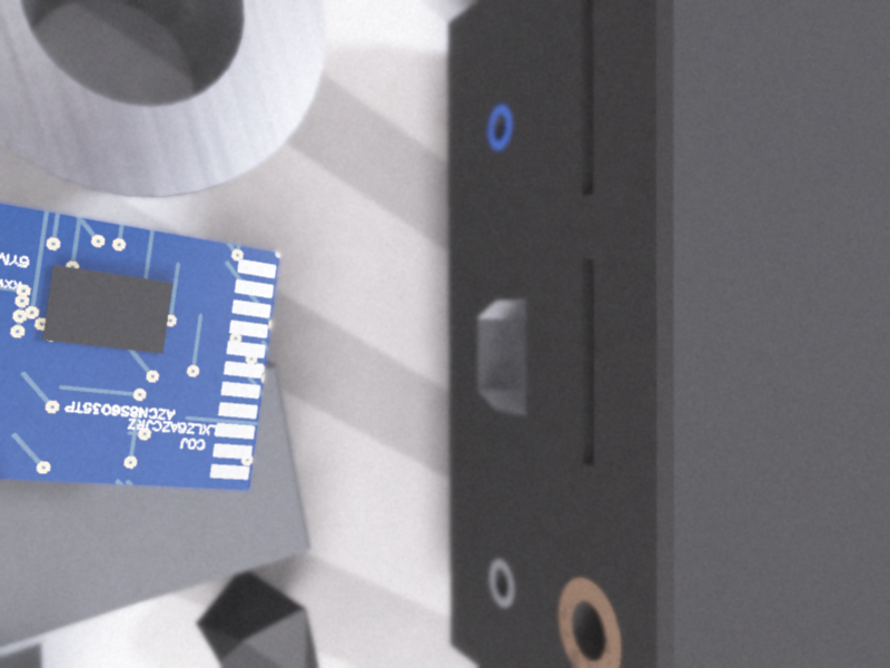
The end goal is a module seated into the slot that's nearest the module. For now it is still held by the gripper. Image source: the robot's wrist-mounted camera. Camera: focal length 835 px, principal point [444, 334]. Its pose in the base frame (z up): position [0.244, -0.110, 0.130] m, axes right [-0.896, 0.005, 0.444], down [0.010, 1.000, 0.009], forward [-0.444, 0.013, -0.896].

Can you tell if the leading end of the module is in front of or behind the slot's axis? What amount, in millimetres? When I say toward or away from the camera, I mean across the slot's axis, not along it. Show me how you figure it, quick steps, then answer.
Leading end at [263, 370], slot at [587, 361]
Gap along the axis ≈ 37.9 mm
Pushed straight in, it lands at [577, 361]
Its miss has a component of 10.8 px away from the viewer
Scale that way ≈ 4.97 px/mm
Offset = 10.8 / 4.97 = 2.2 mm
Answer: Behind, 2.2 mm
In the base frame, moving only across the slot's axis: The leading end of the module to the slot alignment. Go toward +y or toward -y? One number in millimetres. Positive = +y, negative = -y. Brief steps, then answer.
Move toward the bottom of the picture ≈ 0.1 mm, along [0.00, 1.00, 0.06]
Move away from the viewer ≈ -2.2 mm, along [0.00, 0.06, -1.00]
y: 0.1 × 1.0 + -2.2 × 0.06 = 0.0 mm
Answer: 0.0
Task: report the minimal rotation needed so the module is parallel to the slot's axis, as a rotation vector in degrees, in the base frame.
[0, 0, 8]
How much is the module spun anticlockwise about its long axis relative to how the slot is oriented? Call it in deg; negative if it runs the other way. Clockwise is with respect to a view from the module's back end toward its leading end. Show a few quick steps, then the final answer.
Across its leading end, its midline runs from [248, 489] to [279, 253]
Matched to the slot, that would run from [248, 489] to [279, 253]
So it's rolled about 0°
Answer: 0
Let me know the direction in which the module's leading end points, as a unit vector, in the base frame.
[-0.99, 0.14, 0.00]
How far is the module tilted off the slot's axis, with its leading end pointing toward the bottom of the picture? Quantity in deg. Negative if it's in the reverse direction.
8
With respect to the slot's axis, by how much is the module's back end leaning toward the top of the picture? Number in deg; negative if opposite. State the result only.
8
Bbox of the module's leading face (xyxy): [246, 252, 281, 490]
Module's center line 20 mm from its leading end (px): [43, 345]
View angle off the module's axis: 75°
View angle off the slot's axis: 54°
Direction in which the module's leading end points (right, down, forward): [0.89, 0.13, 0.44]
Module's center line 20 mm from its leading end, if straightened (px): [41, 376]
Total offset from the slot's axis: 2.2 mm
